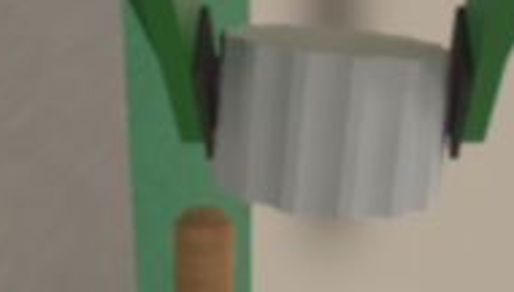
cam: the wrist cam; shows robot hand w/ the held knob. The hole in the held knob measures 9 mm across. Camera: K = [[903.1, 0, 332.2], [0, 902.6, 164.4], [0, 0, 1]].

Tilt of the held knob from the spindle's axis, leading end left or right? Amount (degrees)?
4 degrees left

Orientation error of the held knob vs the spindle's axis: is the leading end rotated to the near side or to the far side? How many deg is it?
6 degrees to the far side

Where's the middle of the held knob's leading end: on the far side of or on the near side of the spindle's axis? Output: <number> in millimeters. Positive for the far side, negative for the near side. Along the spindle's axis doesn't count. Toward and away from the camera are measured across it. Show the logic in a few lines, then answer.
Leading end at (324, 183), spindle at (203, 208)
Gap along the axis ≈ 4.2 mm
Pushed straight on, it lands at (324, 212)
Its miss has a component of 3.7 px to the near side
Scale that way ≈ 1.38 px/mm
Offset = 3.7 / 1.38 = 2.7 mm
Answer: -2.7
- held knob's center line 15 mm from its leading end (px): (334, 78)
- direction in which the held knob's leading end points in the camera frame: [-0.09, 0.96, 0.25]
